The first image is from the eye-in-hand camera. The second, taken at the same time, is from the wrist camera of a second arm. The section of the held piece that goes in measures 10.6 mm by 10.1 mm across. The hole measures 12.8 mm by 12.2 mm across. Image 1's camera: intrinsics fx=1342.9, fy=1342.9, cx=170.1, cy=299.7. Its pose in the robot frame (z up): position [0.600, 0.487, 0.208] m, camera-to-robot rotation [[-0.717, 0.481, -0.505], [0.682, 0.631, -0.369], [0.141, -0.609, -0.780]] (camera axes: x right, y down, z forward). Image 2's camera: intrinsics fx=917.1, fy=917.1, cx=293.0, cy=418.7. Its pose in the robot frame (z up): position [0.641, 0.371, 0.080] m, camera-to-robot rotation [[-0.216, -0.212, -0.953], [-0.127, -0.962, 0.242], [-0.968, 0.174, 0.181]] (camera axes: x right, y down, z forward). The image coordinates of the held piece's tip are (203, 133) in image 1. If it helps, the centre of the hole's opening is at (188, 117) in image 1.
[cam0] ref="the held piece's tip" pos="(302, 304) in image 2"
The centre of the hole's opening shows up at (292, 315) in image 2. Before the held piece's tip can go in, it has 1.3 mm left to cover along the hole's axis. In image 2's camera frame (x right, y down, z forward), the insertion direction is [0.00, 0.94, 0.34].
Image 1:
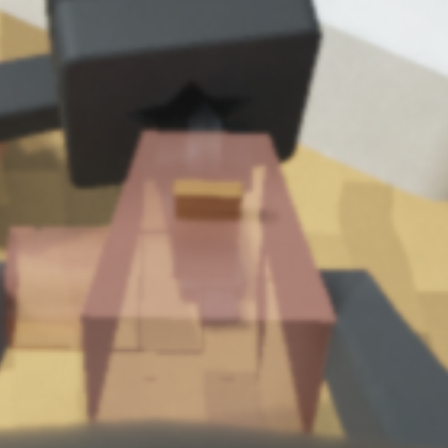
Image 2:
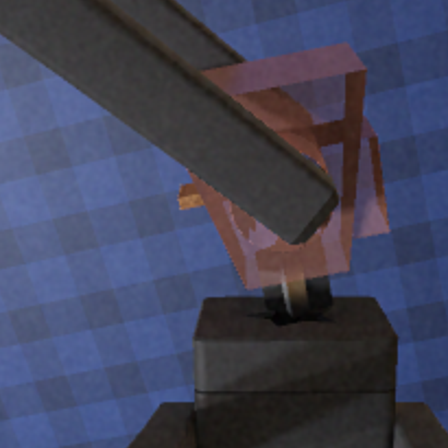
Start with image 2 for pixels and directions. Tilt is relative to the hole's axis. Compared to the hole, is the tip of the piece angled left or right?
Right.

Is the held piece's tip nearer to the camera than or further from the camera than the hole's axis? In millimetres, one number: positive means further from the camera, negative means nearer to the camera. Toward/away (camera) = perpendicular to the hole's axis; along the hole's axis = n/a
+1.6

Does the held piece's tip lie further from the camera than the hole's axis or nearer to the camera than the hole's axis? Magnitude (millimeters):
1.6 mm further

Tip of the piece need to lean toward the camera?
Yes

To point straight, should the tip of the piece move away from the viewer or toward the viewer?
toward
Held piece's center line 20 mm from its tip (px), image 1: (203, 276)
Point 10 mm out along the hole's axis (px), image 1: (203, 194)
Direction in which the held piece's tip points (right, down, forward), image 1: [0.01, -0.83, 0.56]
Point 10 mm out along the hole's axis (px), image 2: (292, 248)
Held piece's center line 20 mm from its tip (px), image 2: (278, 175)
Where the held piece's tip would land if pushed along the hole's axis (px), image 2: (302, 312)
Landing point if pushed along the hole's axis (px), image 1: (201, 123)
